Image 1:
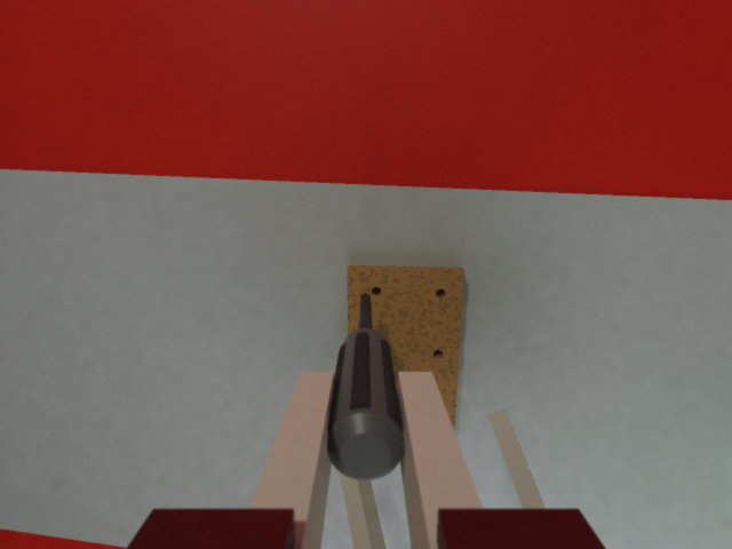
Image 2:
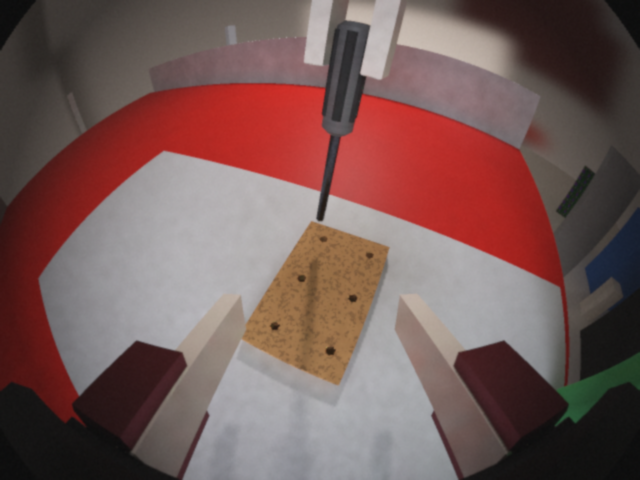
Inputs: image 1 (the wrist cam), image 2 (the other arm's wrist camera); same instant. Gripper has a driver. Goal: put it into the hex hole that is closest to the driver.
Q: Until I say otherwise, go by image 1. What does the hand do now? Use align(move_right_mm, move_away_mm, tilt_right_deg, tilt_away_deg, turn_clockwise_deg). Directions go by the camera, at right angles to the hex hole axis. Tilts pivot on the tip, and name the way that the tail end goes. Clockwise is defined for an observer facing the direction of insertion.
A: align(4.7, 0.7, -5, 5, 0)
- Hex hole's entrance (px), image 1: (376, 291)
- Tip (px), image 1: (365, 297)
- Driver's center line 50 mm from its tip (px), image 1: (365, 328)
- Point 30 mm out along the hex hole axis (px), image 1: (371, 308)
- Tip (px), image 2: (320, 219)
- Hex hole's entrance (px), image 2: (323, 239)
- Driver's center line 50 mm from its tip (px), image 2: (330, 161)
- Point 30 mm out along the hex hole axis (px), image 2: (324, 211)
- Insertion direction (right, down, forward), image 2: [-0.01, 0.63, 0.77]
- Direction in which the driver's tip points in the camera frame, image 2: [-0.13, 0.62, 0.77]
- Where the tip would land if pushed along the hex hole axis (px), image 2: (319, 235)
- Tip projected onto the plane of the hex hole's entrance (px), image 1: (369, 288)
